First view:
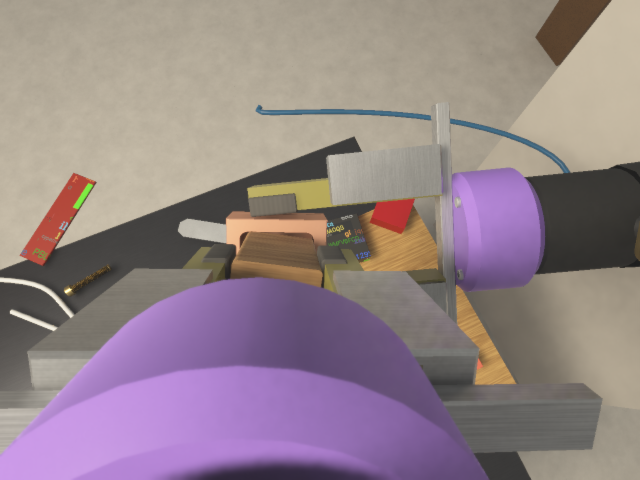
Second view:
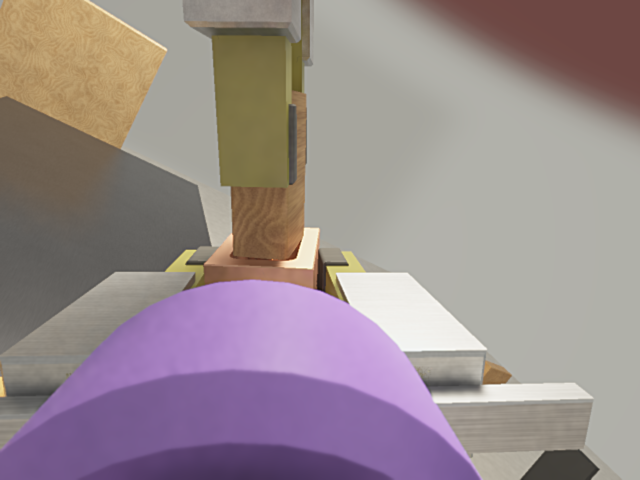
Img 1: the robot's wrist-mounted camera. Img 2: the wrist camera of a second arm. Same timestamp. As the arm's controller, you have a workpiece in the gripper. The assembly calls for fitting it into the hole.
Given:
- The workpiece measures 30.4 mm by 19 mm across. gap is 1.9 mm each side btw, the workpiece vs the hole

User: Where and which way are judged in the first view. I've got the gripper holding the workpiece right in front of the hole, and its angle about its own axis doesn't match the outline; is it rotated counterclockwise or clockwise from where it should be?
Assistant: It's rotated 7° clockwise from where it should be.
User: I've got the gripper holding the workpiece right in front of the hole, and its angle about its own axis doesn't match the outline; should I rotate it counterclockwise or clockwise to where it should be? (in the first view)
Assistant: Rotate it 7° counterclockwise.
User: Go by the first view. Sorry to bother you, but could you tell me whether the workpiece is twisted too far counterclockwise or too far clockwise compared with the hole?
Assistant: Clockwise
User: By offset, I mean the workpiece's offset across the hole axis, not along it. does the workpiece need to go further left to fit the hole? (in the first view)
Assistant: yes
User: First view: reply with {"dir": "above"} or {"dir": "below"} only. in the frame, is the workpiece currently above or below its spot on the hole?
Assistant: {"dir": "above"}
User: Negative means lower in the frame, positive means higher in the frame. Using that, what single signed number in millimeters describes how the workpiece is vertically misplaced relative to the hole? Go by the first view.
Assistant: +0.7 mm
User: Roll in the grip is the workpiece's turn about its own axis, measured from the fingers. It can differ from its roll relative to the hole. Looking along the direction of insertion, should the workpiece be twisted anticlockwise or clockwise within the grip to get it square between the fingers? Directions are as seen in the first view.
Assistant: anticlockwise
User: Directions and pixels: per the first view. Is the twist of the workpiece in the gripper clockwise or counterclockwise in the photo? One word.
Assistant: clockwise
